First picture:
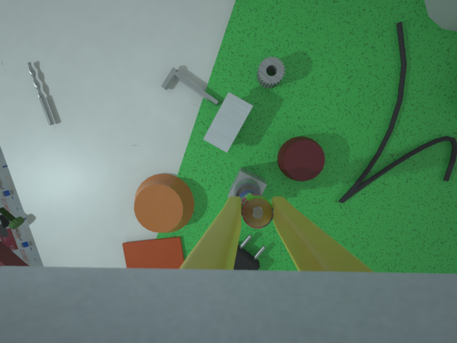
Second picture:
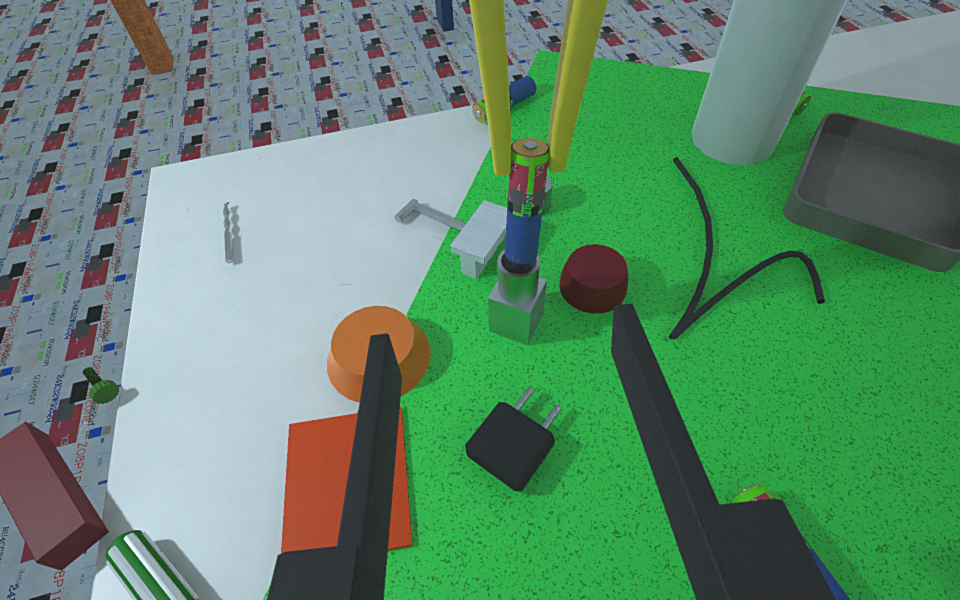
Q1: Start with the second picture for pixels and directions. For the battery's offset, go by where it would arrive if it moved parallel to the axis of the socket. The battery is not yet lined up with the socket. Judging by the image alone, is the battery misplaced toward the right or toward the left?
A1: Toward the right
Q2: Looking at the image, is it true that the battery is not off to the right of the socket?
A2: No
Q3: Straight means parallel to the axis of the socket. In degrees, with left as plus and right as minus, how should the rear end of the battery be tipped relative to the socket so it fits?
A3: +1.9°
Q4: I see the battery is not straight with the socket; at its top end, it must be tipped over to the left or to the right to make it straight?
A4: It must be tipped to the left.
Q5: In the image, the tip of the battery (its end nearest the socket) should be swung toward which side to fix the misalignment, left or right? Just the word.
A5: right
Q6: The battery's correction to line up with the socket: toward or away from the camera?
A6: Away
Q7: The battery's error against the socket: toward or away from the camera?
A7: Toward
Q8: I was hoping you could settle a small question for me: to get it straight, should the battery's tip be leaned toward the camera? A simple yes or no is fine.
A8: No
